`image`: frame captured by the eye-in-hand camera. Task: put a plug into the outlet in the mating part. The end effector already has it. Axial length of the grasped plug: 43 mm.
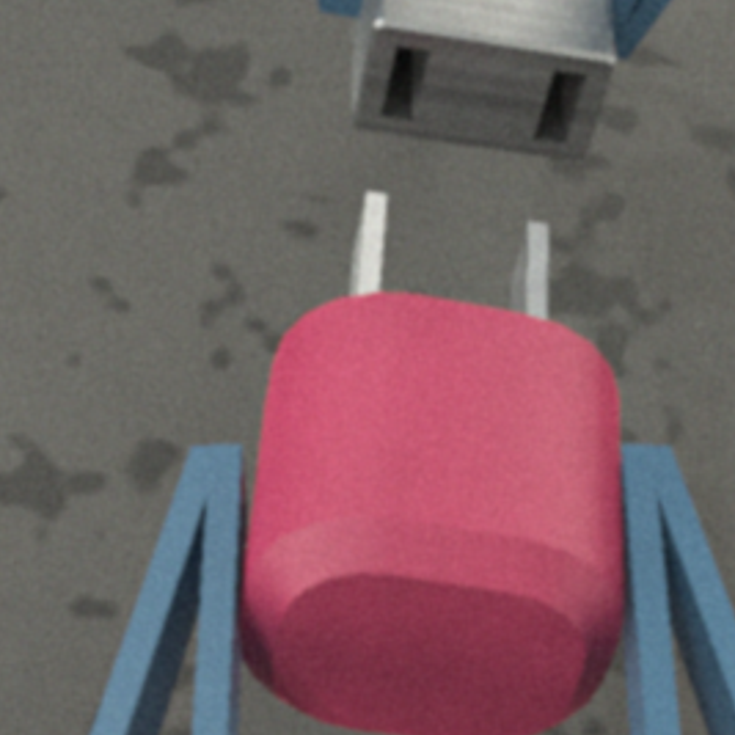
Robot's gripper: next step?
Swing the plug's back end 3° right and 5° away from the camera, pivoting on its tip. Shift the plug 2.9 mm right and 3.5 mm towards the camera. Then push it straight in.
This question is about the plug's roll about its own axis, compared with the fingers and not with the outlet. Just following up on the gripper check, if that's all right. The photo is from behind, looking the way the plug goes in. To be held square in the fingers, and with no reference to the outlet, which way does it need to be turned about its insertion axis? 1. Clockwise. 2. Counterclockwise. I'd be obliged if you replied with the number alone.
2
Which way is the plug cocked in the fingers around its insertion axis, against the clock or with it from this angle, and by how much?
With the clock, 10°
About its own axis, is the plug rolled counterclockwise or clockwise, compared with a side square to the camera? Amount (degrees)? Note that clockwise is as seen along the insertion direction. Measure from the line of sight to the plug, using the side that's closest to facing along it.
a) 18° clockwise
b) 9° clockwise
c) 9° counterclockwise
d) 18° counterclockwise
b
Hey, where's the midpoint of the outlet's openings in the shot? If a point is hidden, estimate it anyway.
[482, 95]
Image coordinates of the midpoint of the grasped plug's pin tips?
[450, 235]
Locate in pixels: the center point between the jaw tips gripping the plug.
[432, 480]
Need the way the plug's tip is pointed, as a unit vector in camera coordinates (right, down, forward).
[-0.01, -0.75, 0.66]
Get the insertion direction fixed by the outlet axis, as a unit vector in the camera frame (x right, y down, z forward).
[-0.05, -0.81, 0.59]
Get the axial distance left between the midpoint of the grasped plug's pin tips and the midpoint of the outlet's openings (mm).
12.1
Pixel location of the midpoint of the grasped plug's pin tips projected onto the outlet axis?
[486, 202]
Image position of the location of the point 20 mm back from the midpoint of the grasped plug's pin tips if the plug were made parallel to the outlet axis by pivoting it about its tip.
[455, 431]
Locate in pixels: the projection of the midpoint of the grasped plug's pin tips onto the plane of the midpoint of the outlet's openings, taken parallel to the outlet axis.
[447, 129]
